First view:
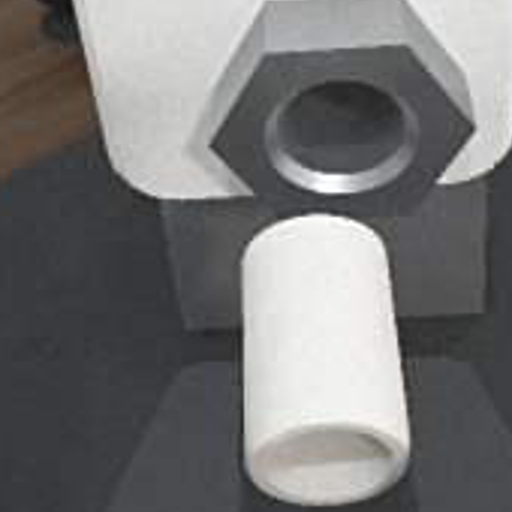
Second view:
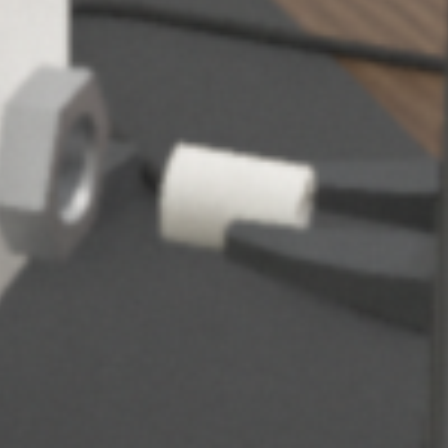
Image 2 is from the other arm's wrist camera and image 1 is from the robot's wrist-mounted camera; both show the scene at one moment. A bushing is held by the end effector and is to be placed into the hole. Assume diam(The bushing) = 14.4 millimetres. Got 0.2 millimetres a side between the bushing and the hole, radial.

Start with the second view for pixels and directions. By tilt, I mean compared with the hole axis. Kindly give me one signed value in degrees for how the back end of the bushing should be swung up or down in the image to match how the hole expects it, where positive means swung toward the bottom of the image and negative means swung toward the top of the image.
-2°

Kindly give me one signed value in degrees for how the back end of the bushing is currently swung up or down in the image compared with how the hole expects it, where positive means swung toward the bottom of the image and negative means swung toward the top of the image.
+2°

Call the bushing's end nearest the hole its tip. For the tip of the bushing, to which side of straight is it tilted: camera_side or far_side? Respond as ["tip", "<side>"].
["tip", "camera_side"]

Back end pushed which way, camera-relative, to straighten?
Toward the camera.

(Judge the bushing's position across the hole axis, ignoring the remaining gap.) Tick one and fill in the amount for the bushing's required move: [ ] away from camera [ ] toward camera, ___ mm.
Away from camera, 3.1 mm

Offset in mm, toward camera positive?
3.1 mm

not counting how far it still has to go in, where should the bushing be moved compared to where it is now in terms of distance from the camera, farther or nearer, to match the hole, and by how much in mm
farther, 3.1 mm

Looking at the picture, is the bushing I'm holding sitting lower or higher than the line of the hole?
lower

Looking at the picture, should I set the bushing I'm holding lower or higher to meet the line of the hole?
higher
